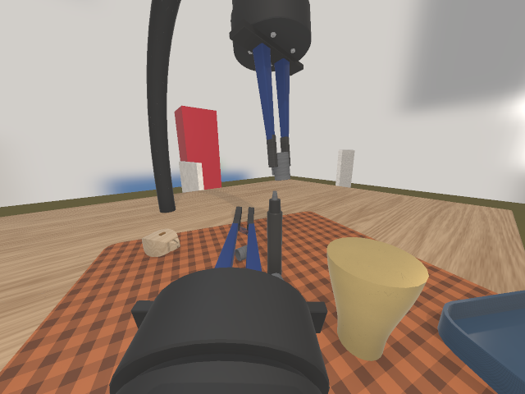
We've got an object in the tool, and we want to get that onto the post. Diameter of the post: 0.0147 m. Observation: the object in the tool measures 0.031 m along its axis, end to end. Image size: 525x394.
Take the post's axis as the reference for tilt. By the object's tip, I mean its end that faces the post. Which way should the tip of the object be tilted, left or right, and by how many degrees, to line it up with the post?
Left, 6.0 degrees
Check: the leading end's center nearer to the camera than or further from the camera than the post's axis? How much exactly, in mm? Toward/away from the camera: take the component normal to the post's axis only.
Hard to tell from this view: somewhere between 13.0 mm nearer and 11.0 mm further. I'd look again from closer, or from another side.
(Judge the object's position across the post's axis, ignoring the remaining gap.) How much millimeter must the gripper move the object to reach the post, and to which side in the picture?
9.0 mm to the left
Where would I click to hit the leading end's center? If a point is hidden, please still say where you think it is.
[282, 179]
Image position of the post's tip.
[274, 191]
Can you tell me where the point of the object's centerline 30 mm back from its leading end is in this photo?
[280, 153]
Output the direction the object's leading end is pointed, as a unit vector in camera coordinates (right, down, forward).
[0.11, 0.98, 0.17]
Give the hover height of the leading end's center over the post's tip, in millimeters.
12.3 mm
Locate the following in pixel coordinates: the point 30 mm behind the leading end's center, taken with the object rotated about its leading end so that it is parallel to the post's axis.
[283, 153]
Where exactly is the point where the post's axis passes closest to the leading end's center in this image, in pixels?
[274, 180]
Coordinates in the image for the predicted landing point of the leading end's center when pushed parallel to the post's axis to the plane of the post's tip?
[282, 189]
